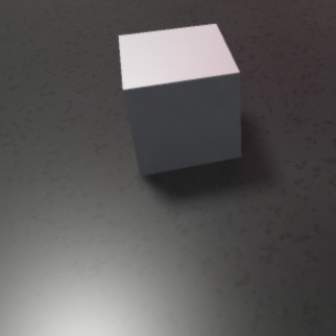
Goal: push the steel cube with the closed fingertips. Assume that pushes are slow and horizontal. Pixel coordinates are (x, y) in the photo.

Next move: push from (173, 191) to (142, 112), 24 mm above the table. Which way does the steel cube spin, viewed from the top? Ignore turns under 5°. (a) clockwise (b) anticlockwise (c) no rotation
a

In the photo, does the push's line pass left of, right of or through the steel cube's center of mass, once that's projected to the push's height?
Left of it

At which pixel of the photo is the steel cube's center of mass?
(179, 96)

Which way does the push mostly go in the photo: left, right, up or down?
up
